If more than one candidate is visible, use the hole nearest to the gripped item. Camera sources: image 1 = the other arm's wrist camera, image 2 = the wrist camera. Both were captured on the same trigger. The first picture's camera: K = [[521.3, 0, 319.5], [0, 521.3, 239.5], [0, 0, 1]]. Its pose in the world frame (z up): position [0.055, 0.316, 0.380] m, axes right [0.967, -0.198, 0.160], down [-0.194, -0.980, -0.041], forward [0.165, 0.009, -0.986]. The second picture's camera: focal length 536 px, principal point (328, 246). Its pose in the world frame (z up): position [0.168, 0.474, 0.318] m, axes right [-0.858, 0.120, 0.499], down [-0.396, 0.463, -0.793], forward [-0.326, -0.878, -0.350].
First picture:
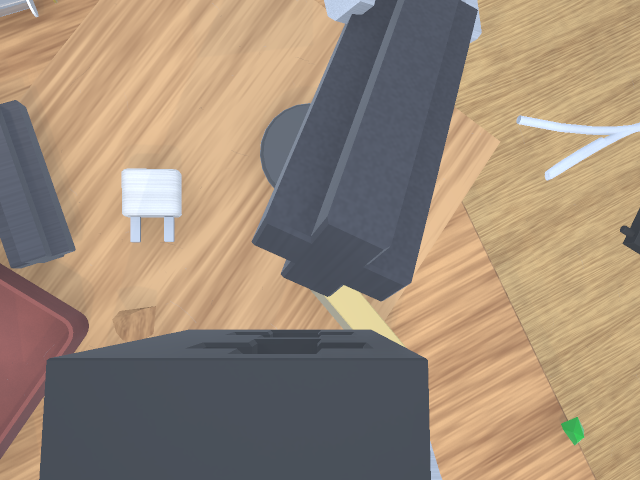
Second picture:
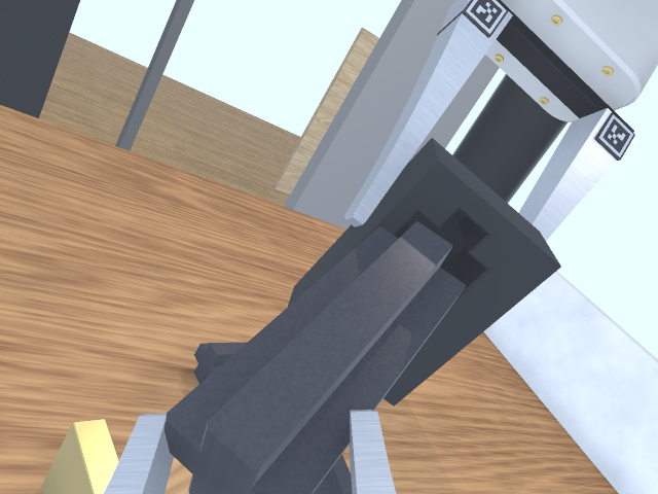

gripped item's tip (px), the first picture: (327, 265)
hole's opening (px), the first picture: (282, 345)
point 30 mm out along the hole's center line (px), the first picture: (283, 211)
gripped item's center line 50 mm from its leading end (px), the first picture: (379, 112)
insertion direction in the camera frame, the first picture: [0.00, 0.99, -0.12]
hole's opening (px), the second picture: (439, 255)
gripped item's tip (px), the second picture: (415, 267)
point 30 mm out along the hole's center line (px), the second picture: (446, 294)
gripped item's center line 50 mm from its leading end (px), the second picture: (340, 348)
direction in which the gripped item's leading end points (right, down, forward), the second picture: [0.55, -0.45, 0.70]
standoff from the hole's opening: 18.0 mm
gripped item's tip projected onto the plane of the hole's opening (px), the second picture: (413, 246)
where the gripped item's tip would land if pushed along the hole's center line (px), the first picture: (328, 343)
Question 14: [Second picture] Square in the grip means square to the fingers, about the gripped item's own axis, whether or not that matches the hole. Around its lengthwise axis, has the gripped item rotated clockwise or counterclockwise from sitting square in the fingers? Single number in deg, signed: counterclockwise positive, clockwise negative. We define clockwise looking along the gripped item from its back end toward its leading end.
-20
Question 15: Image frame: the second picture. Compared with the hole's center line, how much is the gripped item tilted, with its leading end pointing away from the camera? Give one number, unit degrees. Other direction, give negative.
-1
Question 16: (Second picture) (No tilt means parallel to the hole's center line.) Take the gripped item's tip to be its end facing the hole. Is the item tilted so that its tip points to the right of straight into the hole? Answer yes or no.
yes
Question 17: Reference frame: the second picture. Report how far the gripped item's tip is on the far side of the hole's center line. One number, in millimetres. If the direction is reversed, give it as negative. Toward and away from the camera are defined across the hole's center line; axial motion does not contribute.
-5.5
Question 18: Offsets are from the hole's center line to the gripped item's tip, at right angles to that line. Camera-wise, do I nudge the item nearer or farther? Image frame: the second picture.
farther
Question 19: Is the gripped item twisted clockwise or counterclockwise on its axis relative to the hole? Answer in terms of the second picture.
counterclockwise
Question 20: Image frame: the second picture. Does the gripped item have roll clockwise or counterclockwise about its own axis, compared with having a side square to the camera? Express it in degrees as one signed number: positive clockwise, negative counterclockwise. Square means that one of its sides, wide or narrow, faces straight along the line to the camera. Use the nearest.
-9
